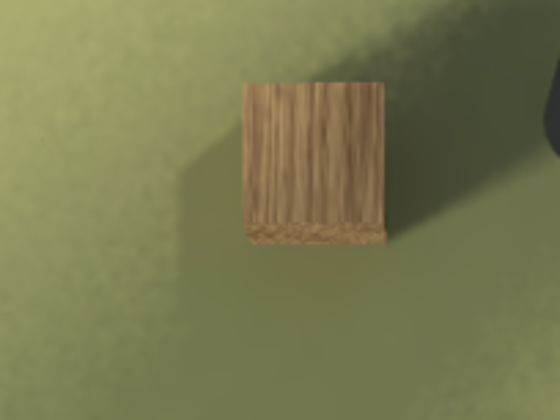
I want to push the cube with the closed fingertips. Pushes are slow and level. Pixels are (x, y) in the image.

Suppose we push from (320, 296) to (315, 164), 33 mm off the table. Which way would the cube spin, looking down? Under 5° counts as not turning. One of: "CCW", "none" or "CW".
none
